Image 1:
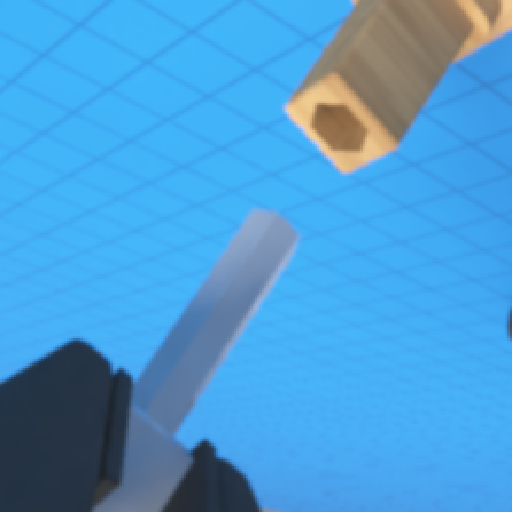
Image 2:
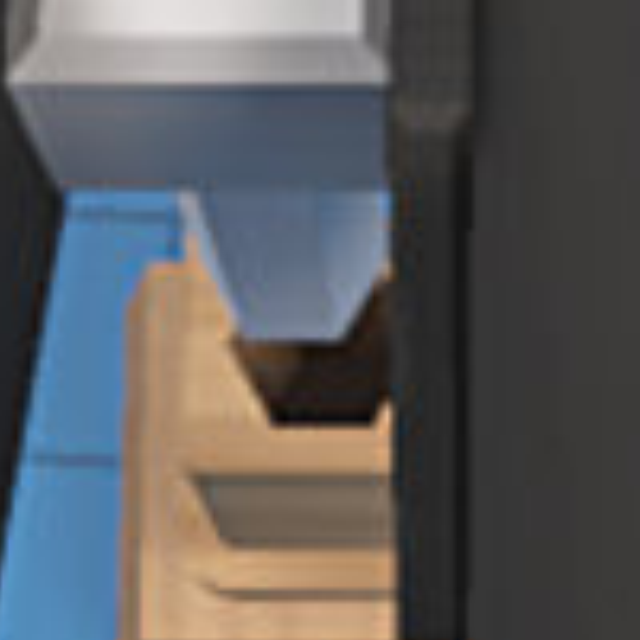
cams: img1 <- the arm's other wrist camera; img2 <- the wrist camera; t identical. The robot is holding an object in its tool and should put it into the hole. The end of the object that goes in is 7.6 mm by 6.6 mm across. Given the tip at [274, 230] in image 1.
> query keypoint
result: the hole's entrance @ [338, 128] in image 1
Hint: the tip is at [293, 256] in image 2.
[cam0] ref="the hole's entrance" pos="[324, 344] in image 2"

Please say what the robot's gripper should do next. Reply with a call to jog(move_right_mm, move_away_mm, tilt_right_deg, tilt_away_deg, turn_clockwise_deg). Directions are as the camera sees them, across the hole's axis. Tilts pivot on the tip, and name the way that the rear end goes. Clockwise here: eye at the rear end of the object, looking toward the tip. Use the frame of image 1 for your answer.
jog(-0.4, 0.0, 0, 0, 0)
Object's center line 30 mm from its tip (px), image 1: [147, 420]
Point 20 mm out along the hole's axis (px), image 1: [262, 241]
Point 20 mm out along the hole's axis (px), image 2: [300, 239]
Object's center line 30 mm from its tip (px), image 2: [241, 43]
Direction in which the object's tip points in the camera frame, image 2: [0.00, 0.26, 0.97]
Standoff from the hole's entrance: 17.8 mm
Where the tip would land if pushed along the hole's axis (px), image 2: [315, 347]
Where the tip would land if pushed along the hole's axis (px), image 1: [341, 130]
